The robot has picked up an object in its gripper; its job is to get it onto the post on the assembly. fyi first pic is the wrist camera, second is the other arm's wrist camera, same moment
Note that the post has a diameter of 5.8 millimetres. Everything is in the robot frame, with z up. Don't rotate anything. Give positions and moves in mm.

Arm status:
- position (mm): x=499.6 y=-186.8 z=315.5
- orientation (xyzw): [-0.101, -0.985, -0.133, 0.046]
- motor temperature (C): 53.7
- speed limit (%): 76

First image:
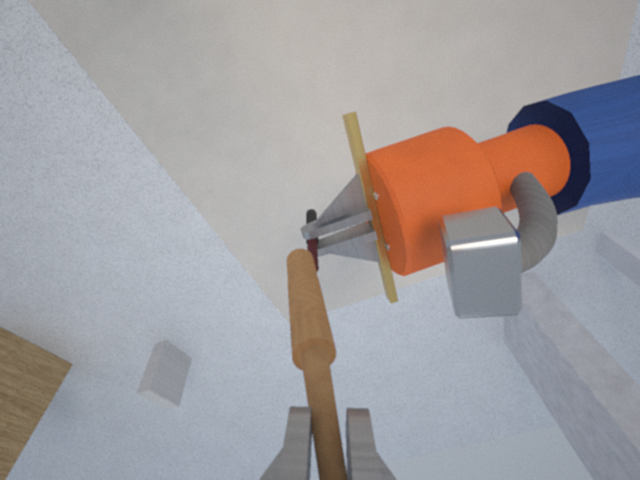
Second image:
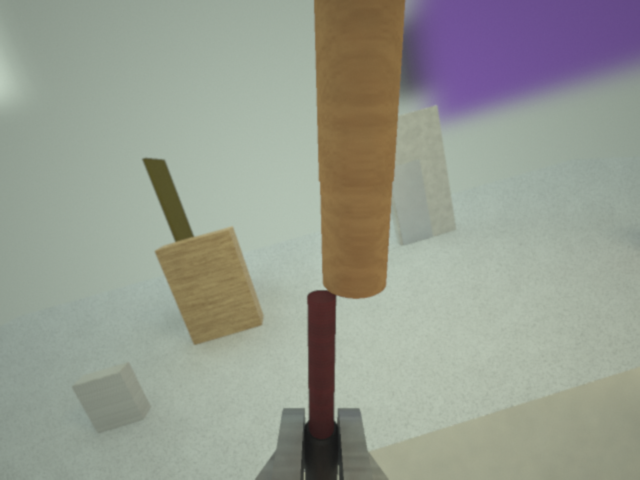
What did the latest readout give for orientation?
[-0.101, -0.985, -0.133, 0.046]
